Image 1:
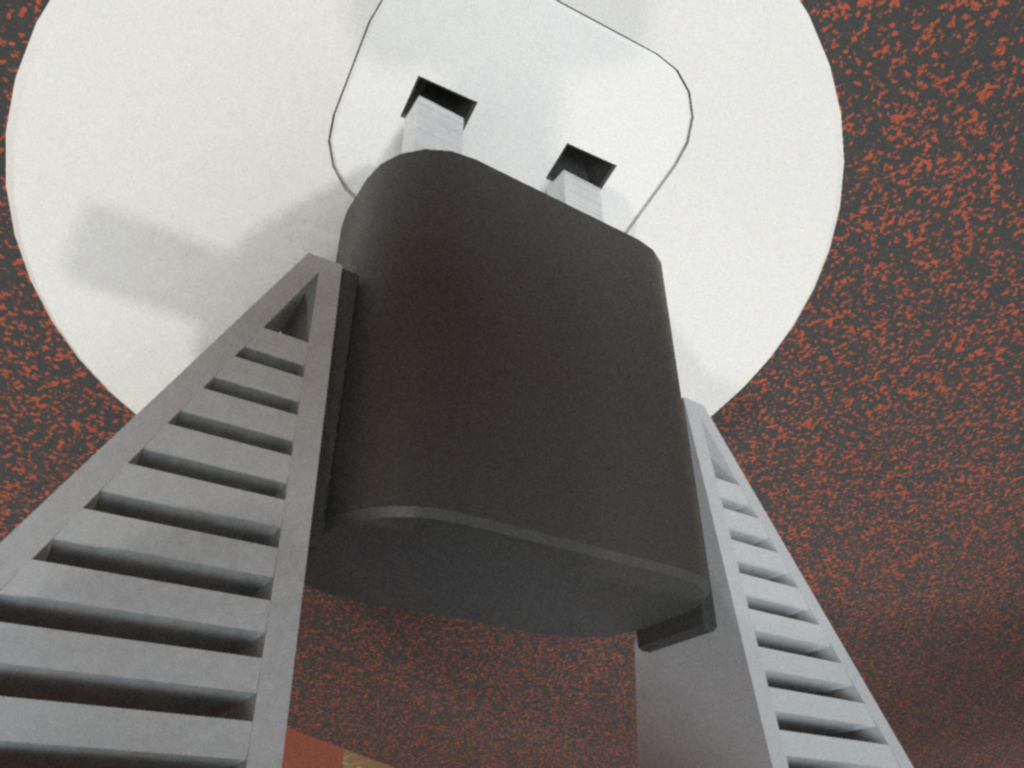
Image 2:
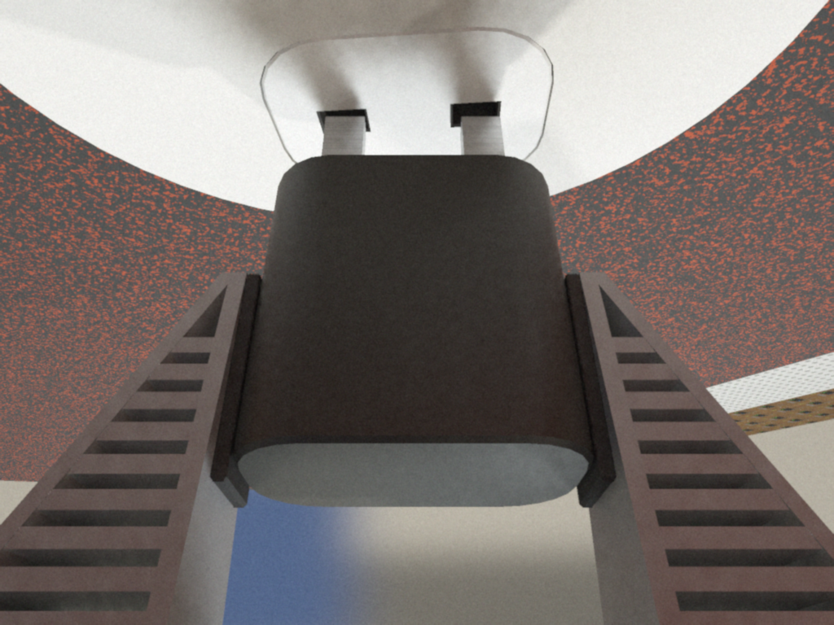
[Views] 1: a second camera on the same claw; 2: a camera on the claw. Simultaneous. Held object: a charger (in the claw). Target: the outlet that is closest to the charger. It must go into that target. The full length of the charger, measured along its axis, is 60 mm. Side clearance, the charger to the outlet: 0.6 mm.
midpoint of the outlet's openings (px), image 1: (513, 142)
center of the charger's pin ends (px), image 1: (507, 152)
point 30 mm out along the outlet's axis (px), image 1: (541, 279)
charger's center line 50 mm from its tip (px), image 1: (507, 491)
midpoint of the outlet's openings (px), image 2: (409, 118)
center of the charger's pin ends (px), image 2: (413, 124)
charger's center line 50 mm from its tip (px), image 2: (413, 400)
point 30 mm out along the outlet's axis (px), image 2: (411, 281)
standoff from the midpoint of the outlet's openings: 2 mm
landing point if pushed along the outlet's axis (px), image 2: (412, 114)
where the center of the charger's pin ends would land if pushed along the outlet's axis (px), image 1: (505, 145)
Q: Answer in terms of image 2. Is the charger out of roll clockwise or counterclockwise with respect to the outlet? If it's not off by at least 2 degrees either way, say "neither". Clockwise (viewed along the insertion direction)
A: clockwise
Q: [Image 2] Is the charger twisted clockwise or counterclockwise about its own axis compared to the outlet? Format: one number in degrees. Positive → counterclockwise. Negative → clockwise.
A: -4
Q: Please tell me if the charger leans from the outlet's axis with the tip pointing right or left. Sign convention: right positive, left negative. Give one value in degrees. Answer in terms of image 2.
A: 1
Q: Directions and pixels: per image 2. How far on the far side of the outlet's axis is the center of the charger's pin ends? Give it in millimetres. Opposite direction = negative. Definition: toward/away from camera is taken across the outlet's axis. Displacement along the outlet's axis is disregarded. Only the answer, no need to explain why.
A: -1
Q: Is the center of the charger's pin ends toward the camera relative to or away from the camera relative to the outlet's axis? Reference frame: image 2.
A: toward
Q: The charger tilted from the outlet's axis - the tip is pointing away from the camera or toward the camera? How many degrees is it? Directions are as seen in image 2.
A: away, 12 degrees
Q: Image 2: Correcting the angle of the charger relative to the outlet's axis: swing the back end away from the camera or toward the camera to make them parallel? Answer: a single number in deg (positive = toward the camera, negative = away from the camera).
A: -12
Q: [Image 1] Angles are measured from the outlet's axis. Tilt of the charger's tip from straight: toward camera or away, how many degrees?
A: Toward, 9°
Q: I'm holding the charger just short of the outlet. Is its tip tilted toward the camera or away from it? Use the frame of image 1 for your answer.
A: Toward the camera.
